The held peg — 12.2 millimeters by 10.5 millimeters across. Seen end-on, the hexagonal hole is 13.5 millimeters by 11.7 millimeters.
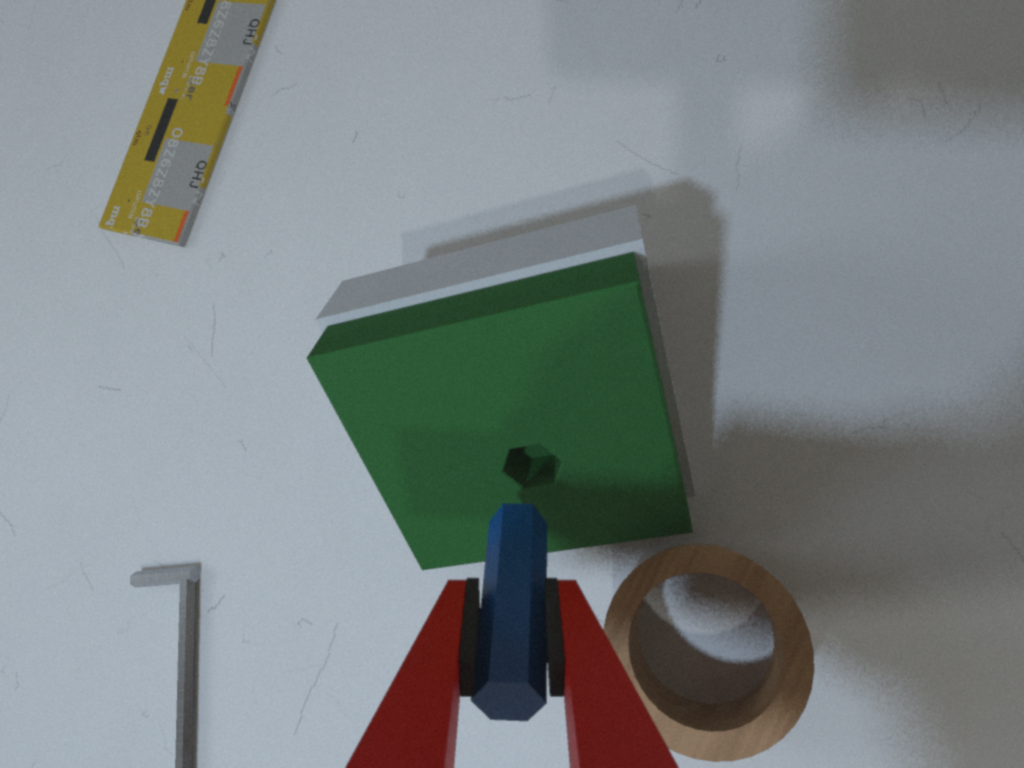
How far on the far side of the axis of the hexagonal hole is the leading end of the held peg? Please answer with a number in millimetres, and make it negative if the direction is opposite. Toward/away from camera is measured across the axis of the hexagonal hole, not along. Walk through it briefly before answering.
Tip at (518, 522), hexagonal hole at (532, 467)
Gap along the axis ≈ 11.4 mm
Pushed straight in, it lands at (522, 485)
Its miss has a component of 18.5 px to the far side
Scale that way ≈ 3.38 px/mm
Offset = 18.5 / 3.38 = 5.5 mm
=> +5.5
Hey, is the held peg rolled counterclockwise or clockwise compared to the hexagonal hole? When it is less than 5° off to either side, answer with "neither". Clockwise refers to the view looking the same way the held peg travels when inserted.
Clockwise
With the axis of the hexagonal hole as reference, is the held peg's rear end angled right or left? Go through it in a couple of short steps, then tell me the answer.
Tip at (518, 522)
30 mm back along its center line: (511, 647)
If it were straight, that would be at (504, 649)
The difference has a component of 7.1 px right
At about 5.83 px/mm, that's 7.1 / 5.83 = 1.2 mm
Its rear end leans asin(1.2 / 30) = 2° that way, so its tip points left
=> Right
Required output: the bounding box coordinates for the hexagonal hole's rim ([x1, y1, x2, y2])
[503, 445, 561, 488]
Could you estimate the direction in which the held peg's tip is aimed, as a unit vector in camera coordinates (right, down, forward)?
[0.05, -0.54, 0.84]
